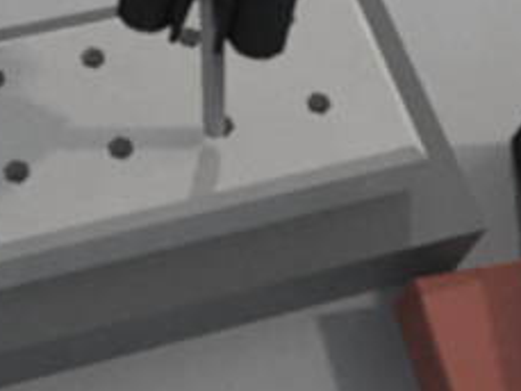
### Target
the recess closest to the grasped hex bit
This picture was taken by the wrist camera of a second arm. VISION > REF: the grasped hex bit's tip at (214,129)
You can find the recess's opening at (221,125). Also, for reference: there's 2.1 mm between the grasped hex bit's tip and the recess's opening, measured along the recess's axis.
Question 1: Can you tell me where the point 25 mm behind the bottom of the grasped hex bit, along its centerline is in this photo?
(212,24)
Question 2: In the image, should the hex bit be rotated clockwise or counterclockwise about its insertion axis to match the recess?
counterclockwise
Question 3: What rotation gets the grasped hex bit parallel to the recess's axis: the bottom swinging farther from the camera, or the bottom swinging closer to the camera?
farther
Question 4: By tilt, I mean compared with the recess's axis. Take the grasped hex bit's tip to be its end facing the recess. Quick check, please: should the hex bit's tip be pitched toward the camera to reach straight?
No
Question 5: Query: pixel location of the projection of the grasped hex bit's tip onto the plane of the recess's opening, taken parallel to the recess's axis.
(212,136)
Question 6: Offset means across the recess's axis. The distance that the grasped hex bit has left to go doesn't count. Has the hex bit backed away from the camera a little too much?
No
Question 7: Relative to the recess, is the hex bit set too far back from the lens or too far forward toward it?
Too far forward toward the lens, 2.2 mm.
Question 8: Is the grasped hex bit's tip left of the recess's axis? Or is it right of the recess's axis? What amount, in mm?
left, 0.9 mm
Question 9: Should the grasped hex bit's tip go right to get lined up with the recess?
yes
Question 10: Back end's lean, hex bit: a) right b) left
b
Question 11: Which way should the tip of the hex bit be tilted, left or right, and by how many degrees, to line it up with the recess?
Left, 8 degrees
